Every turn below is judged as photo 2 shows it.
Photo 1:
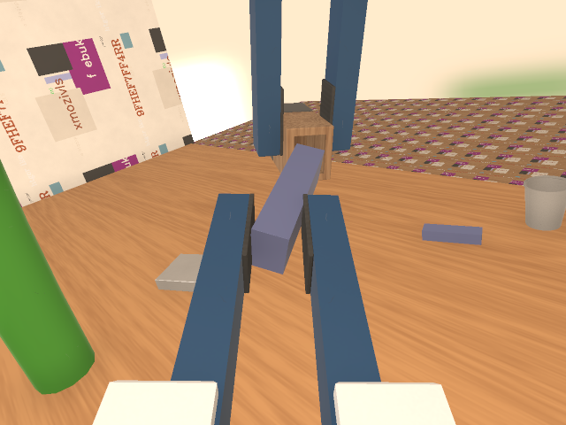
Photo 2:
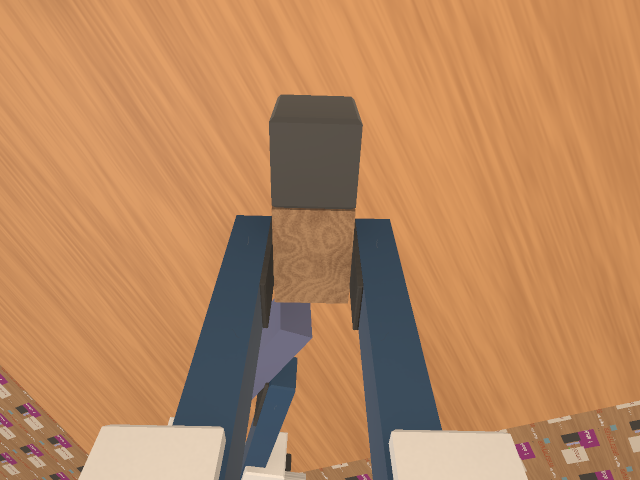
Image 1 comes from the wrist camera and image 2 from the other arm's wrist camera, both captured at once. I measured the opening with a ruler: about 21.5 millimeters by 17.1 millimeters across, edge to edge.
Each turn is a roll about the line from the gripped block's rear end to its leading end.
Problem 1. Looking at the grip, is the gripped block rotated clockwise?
no
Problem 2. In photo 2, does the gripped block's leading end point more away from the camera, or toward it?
toward
